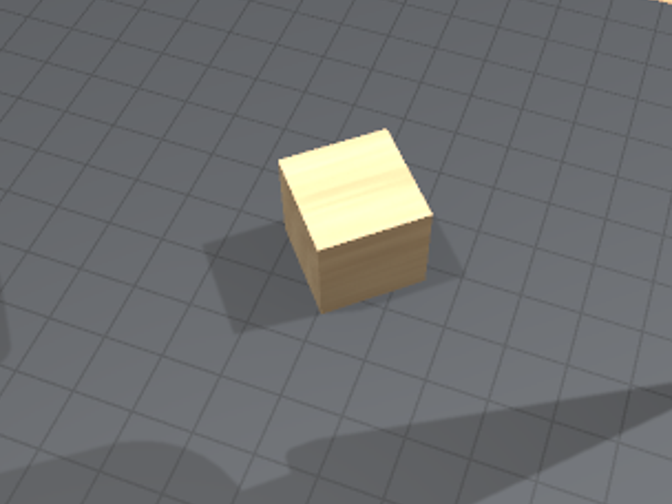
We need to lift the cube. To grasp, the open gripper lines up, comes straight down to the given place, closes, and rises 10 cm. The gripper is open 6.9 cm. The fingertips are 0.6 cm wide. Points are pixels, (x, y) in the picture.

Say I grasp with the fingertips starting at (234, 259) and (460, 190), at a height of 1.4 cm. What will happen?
It's held firmly, and lifts cleanly.
